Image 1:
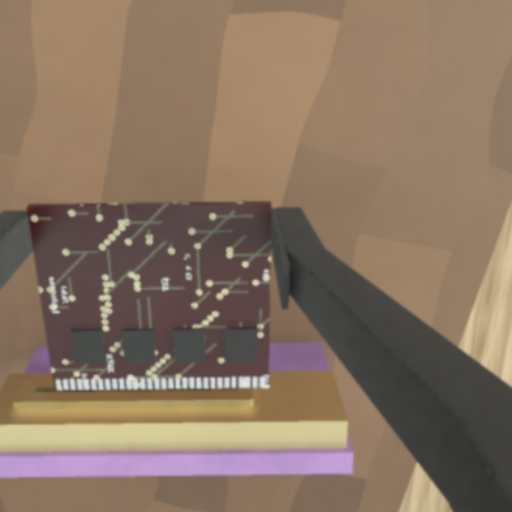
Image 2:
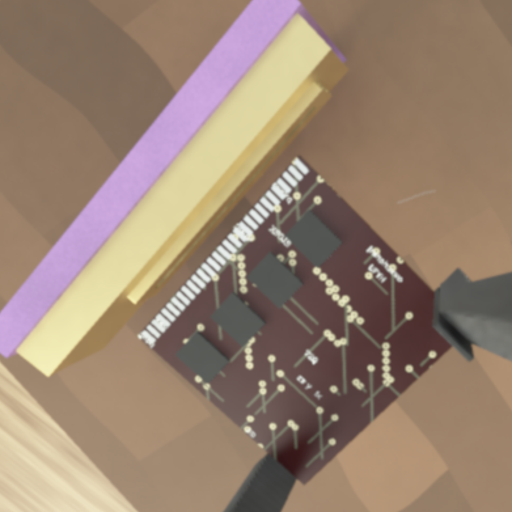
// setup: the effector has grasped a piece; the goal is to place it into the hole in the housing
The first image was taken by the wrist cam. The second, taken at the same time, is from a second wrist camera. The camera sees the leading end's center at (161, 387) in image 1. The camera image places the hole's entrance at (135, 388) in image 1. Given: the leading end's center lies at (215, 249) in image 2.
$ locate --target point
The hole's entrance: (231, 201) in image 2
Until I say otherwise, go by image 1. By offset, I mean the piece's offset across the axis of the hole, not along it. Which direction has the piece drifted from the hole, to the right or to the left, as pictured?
It has drifted to the right.

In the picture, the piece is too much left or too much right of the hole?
Too much right

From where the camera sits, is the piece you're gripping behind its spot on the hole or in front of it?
In front

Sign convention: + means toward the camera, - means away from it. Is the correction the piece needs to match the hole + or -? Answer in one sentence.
The correction is -.

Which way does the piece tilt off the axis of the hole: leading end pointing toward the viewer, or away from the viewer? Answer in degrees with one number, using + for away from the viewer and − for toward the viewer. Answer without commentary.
3.4

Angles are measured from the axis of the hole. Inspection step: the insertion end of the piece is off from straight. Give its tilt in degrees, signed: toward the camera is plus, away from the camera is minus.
-3.4°
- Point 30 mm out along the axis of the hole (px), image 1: (129, 300)
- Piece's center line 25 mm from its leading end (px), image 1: (156, 313)
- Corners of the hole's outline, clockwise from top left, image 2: (313, 107), (315, 108), (158, 286), (154, 288)
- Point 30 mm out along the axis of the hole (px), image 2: (321, 286)
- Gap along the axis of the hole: 6.1 mm
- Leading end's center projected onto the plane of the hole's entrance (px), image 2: (195, 230)
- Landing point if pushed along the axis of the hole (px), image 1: (162, 405)

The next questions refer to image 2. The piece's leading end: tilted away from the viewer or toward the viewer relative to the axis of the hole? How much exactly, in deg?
Away, 3.3°

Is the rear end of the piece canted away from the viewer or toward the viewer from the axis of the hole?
Toward

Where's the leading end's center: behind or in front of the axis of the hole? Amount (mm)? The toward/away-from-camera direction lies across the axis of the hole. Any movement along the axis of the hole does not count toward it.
In front, 4.8 mm

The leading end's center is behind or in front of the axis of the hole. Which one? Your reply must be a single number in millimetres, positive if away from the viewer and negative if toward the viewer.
-4.8
